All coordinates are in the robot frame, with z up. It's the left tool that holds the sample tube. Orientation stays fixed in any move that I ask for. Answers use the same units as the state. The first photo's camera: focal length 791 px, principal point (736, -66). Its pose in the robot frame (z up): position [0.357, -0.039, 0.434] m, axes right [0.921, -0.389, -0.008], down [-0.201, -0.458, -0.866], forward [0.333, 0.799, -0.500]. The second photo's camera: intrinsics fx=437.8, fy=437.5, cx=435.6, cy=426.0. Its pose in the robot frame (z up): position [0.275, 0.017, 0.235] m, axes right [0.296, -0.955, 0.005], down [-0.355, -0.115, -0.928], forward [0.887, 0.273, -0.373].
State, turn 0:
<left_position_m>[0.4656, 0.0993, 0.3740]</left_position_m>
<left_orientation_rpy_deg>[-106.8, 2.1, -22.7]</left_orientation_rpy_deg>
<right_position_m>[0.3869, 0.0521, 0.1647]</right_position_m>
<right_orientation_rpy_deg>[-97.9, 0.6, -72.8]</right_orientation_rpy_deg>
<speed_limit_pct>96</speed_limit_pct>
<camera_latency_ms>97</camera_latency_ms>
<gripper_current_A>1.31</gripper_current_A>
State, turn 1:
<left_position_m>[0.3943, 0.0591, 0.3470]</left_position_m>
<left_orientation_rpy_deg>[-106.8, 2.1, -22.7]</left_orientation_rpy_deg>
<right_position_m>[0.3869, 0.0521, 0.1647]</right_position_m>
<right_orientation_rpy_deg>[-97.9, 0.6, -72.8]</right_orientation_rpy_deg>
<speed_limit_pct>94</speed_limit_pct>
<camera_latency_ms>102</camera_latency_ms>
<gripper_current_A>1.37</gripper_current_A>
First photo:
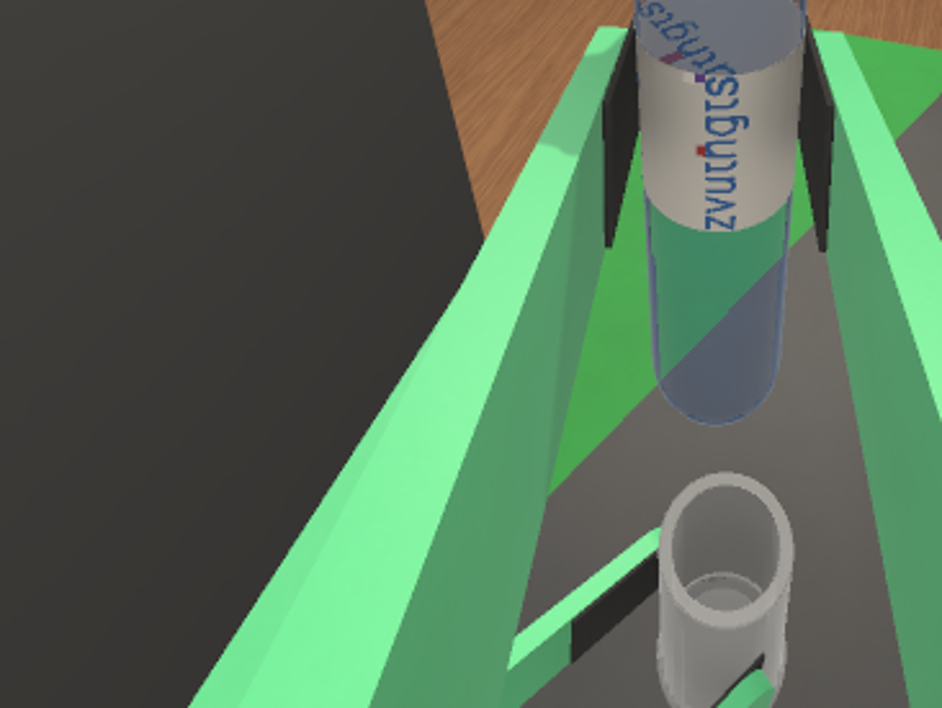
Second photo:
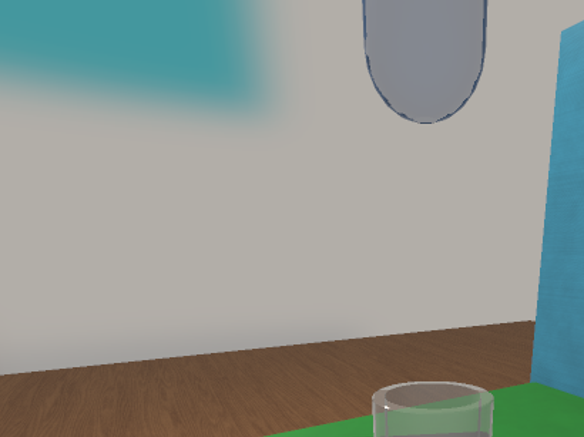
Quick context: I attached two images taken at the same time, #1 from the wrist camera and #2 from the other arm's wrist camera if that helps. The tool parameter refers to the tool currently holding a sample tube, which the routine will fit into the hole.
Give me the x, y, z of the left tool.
[0.3943, 0.0591, 0.3470]
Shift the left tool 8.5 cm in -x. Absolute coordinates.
[0.3093, 0.0591, 0.3470]
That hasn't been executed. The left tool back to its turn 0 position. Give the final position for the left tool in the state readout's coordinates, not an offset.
[0.4656, 0.0993, 0.3740]
